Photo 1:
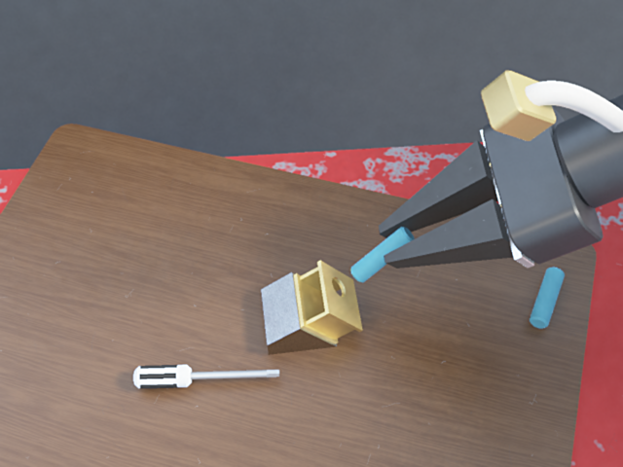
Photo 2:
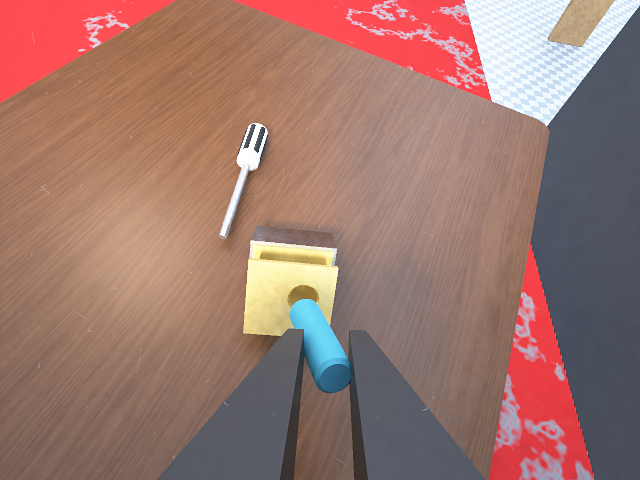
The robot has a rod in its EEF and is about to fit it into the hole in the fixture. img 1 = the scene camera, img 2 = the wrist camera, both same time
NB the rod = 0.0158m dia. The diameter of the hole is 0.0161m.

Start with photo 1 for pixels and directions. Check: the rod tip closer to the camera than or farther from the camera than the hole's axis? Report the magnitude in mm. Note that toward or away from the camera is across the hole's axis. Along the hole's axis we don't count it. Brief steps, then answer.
Photo 1: tip at [356, 275], hole at [338, 286]
Photo 2: tip at [304, 311], hole at [303, 299]
Let g be the gap along the axis, d the offset away from photo 1's camera, and s the offset downward in photo 1
s ≈ -1.4 mm
In photo 1 it looks 16.8 mm out along the axis: 0.89 g + 0.46 d = 16.8
In photo 2 it looks 6.2 mm out along the axis: 0.44 g + 0.8 d + 0.41 s = 6.2
Solving: g = 20.3 mm, d = -2.7 mm
Answer: closer, 2.7 mm

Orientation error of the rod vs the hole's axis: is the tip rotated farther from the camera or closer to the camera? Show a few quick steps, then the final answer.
If it were straight, the rod would be seen about 64° from end-on
It's seen about 69° from end-on
Its back end leans 69 - 64 = 5° farther from the camera, so its tip points closer to the camera
Answer: closer

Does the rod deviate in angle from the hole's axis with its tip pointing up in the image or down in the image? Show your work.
Tip at [356, 275]
50 mm back along its center line: [402, 238]
If it were straight, that would be at [407, 248]
The difference has a component of 11.2 px up in the image
At about 1.28 px/mm, that's 11.2 / 1.28 = 8.8 mm
Its back end leans asin(8.8 / 50) = 10° that way, so its tip points down in the image
Answer: down
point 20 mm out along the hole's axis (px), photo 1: [358, 276]
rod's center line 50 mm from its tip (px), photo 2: [330, 367]
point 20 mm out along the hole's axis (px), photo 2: [304, 316]
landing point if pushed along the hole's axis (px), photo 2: [303, 294]
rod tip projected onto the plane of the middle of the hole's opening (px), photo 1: [336, 286]

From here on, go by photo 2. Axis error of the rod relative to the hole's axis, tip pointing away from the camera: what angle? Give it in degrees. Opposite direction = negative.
1

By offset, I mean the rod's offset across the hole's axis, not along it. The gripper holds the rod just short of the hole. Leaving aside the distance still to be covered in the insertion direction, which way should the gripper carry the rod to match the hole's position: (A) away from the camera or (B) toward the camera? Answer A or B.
A
